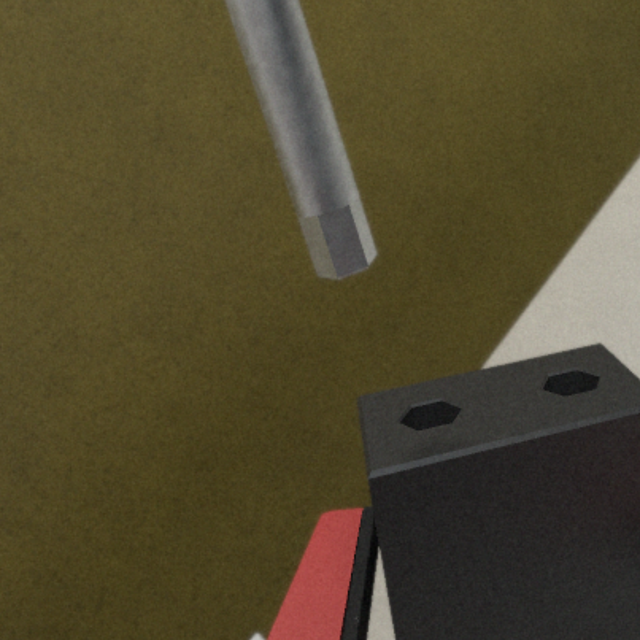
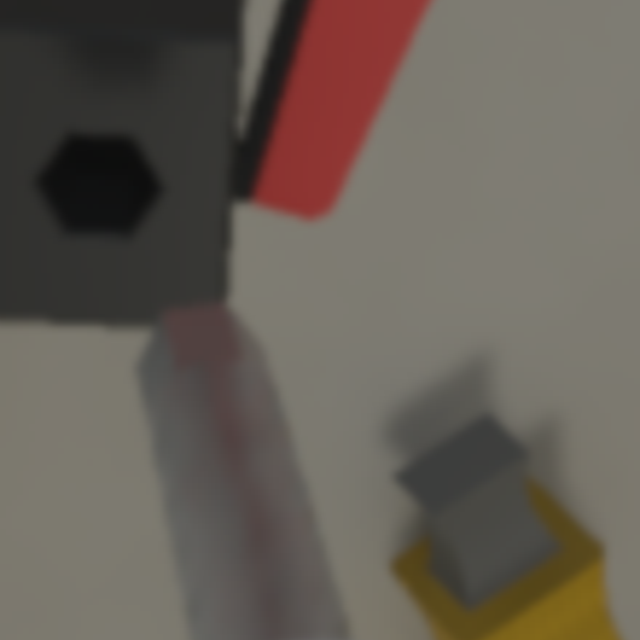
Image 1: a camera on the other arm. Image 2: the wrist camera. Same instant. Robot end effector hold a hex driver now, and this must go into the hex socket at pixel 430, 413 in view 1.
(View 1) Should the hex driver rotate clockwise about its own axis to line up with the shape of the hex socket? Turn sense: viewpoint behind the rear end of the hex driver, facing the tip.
Yes
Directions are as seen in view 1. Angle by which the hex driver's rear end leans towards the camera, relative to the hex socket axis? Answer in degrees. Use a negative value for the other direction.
3.5
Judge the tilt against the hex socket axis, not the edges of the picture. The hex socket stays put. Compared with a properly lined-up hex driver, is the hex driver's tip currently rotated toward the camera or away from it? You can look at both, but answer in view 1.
The tip is rotated 3.5° away from the camera.
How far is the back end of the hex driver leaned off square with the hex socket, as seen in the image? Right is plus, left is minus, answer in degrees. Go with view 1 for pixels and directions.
-7.7°
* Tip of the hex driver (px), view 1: [348, 268]
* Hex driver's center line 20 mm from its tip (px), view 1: [306, 138]
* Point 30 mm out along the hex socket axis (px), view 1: [401, 225]
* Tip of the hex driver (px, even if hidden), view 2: [198, 354]
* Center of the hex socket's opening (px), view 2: [98, 186]
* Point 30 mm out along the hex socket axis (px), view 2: [72, 379]
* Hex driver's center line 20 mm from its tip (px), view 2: [234, 495]
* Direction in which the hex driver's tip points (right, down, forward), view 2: [-0.15, -0.27, 0.95]
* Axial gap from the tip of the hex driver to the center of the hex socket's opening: 25.0 mm
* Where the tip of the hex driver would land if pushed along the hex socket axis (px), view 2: [206, 196]
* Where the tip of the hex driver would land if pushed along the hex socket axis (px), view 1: [375, 425]
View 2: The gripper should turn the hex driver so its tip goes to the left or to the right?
So the tip goes to the right.
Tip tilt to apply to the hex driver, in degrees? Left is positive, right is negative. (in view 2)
-7.7°
